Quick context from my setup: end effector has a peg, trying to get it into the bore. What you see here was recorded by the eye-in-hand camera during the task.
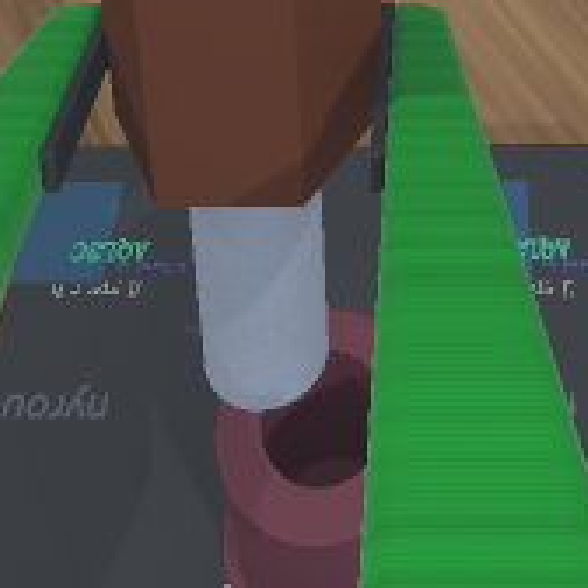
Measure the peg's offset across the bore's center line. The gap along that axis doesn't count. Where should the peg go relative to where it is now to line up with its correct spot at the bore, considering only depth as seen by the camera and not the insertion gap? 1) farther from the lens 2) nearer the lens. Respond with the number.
2
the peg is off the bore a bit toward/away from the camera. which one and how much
away, 2 mm
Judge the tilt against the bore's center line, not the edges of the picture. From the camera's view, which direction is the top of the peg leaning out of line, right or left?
Right
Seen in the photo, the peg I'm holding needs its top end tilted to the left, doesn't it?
Yes
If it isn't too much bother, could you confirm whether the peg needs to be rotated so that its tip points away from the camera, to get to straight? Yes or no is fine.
Yes
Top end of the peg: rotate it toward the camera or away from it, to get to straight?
Toward
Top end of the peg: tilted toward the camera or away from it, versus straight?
Away
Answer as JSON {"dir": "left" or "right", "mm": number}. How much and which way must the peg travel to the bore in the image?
{"dir": "right", "mm": 6}
